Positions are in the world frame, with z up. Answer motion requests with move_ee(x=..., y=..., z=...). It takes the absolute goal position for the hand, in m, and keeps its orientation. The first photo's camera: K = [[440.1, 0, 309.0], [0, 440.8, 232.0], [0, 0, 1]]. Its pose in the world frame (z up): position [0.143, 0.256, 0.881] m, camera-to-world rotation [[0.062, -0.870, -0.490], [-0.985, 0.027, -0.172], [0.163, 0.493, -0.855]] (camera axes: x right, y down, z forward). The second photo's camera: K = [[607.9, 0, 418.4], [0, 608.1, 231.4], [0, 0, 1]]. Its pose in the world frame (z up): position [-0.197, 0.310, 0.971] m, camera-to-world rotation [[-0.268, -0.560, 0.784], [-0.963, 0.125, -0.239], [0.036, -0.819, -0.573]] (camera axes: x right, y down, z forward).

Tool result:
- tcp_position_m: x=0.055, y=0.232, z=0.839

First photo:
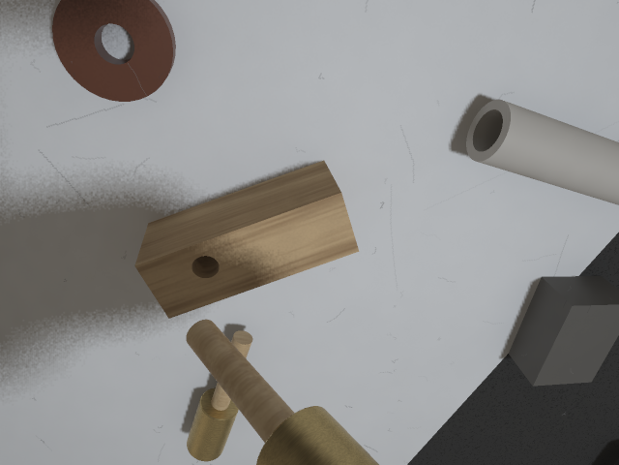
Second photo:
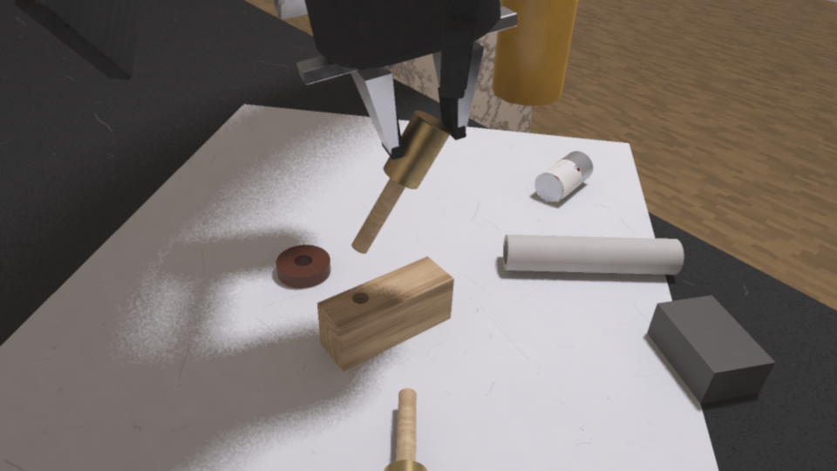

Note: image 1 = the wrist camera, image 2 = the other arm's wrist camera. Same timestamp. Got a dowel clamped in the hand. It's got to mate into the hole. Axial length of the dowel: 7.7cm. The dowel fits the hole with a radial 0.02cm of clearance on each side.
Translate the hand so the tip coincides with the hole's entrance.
move_ee(x=0.055, y=0.232, z=0.805)
